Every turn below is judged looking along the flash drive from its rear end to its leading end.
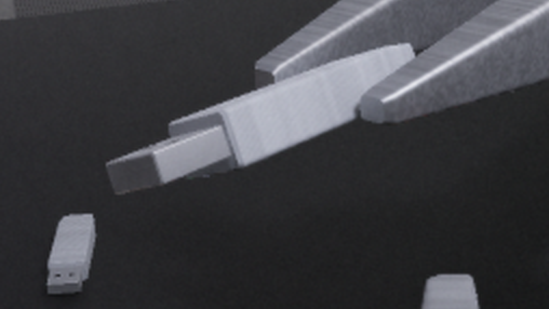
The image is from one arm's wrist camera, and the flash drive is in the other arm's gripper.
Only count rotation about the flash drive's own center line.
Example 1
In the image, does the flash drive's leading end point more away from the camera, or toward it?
toward
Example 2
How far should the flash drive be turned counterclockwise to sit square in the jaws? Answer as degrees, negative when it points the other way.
+24
